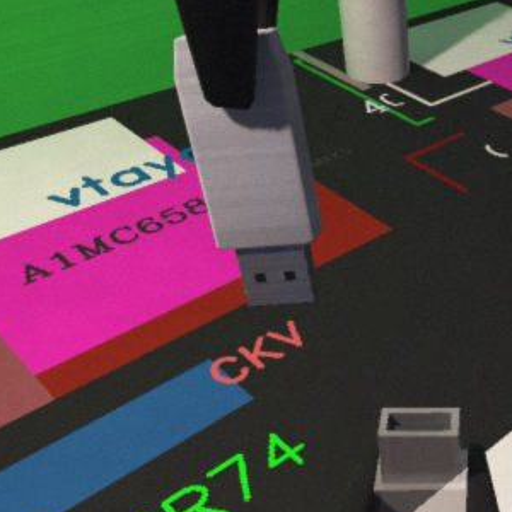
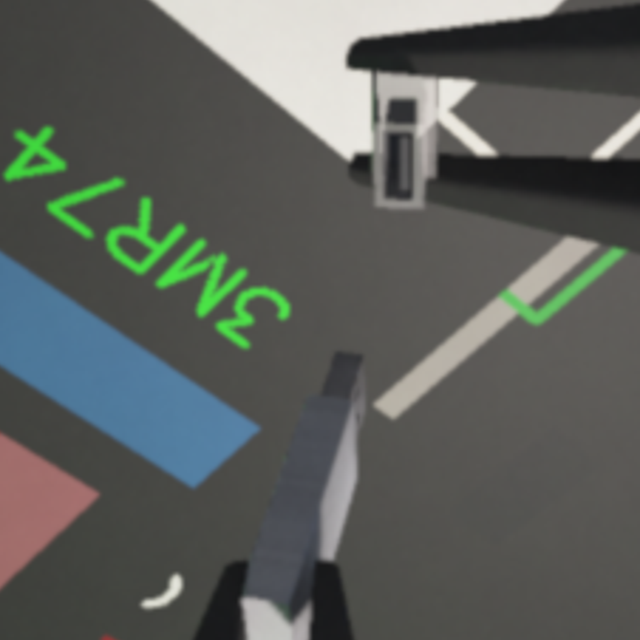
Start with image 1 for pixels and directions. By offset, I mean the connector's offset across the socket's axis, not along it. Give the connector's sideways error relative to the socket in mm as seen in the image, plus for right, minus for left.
-22.2 mm
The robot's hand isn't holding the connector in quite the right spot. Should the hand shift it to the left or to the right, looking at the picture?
It should shift it to the right.
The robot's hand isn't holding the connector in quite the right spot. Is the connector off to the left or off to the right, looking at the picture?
It's off to the left.
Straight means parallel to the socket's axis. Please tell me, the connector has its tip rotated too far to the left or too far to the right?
Too far to the right.
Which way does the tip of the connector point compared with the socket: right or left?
Right
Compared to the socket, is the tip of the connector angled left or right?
Right.
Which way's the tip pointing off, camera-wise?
Toward the camera.
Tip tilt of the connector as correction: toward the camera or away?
As correction, the tip should be tilted 8° away from the camera.
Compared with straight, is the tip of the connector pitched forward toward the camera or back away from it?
The tip is pitched forward toward the camera.
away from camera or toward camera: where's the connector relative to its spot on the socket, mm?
away from camera, 10.8 mm
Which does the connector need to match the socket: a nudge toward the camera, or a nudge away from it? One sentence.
It needs a nudge toward the camera.
